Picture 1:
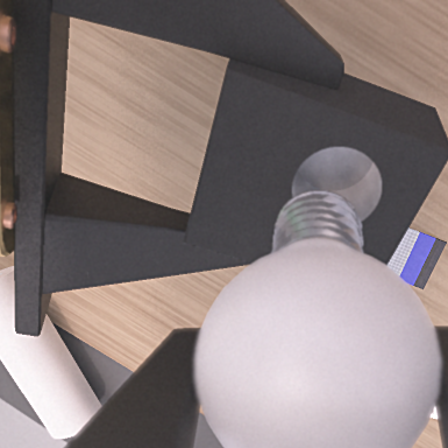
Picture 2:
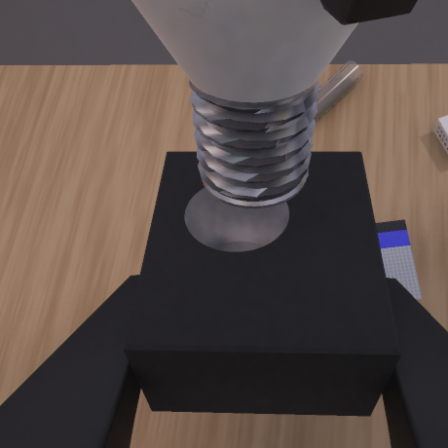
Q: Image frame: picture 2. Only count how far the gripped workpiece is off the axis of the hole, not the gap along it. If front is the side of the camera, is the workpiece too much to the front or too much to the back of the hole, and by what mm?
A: Too much to the front, 3 mm.
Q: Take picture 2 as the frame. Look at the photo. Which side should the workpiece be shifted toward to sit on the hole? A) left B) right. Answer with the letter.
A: A
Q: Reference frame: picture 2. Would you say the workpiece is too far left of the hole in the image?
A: No
